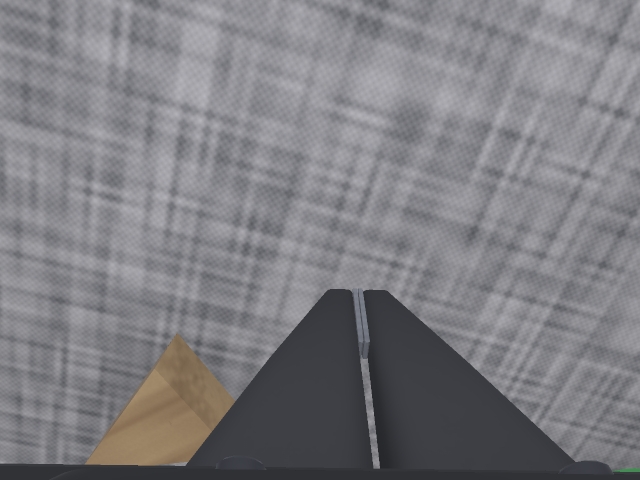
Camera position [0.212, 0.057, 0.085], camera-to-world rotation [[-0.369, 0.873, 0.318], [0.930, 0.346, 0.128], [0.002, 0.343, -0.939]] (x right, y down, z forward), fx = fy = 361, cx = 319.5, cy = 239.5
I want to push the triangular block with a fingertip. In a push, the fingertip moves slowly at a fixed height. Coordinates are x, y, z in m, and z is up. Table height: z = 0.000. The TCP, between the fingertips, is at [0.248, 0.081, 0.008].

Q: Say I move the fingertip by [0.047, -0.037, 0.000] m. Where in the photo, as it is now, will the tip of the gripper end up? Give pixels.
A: [161, 394]

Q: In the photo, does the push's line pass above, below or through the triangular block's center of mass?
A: Above it

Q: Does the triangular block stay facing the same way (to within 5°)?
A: No

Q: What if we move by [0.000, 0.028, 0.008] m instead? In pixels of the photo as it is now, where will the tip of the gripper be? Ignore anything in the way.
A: [472, 354]

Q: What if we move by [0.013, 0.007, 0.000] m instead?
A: [361, 348]
